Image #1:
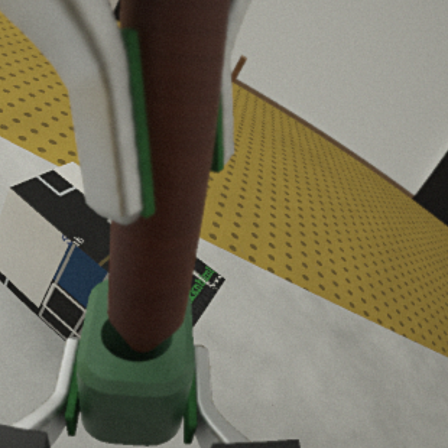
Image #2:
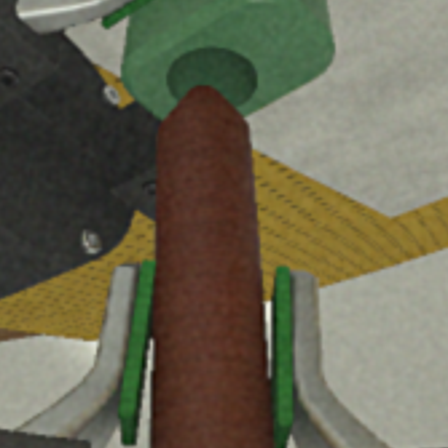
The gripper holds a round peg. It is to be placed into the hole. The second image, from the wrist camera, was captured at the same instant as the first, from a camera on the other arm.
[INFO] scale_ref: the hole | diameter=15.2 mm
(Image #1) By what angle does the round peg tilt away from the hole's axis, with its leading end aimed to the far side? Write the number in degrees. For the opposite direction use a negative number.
-2
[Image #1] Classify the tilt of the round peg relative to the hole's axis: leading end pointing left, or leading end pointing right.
left
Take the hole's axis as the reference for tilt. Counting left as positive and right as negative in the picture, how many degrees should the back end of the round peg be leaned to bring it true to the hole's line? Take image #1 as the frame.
2°
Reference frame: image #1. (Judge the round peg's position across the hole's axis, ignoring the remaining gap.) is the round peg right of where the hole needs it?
yes
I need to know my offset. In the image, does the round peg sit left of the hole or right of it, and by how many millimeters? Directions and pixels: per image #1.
Right of it, 1 mm
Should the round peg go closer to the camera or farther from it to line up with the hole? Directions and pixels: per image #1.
Farther
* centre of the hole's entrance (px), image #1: (136, 333)
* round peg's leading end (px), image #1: (142, 342)
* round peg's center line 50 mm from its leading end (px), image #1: (168, 96)
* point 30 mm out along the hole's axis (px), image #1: (144, 213)
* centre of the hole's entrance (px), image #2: (212, 81)
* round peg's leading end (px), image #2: (202, 96)
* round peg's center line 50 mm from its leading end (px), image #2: (210, 371)
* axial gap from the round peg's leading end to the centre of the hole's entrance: 1 mm
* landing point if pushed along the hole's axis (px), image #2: (202, 93)
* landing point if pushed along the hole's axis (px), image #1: (142, 344)
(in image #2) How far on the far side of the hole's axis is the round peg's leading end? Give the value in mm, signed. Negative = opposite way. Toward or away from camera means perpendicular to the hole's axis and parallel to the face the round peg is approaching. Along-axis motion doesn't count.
3
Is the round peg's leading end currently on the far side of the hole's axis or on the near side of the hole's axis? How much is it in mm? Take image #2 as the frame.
far side, 3 mm
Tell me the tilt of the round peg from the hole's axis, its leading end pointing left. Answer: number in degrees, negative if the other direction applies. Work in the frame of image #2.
2
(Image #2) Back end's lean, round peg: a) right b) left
a
